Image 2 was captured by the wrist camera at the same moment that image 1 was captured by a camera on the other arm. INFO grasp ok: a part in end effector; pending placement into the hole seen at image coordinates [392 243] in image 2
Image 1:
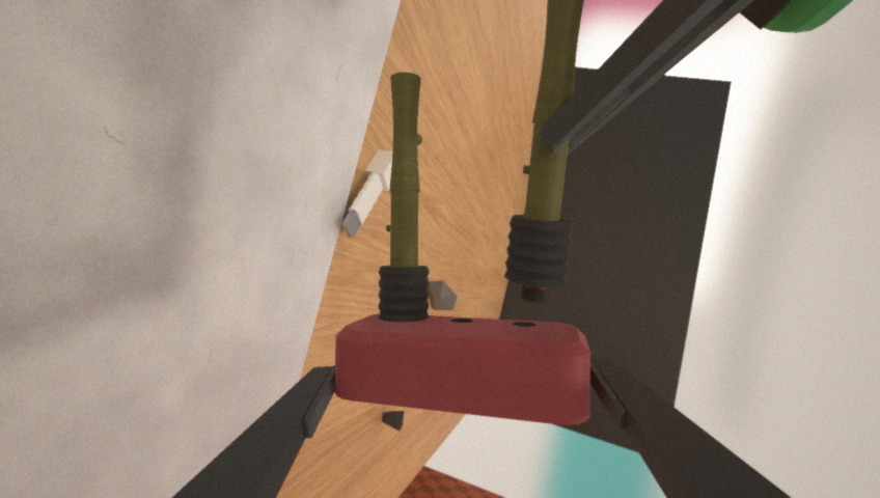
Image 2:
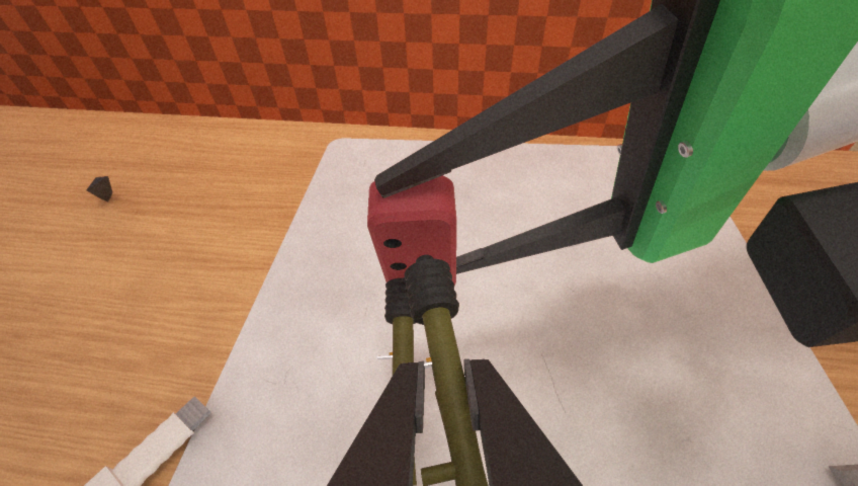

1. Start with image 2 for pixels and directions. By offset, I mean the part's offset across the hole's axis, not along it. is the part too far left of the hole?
no
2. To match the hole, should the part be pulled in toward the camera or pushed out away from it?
Pushed out
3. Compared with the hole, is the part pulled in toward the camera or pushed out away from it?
Pulled in
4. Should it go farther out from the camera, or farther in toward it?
Farther out from the camera, 3.6 mm.
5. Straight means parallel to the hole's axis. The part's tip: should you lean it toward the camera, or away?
toward
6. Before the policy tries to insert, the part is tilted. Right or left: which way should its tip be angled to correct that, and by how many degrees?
Right, 8 degrees
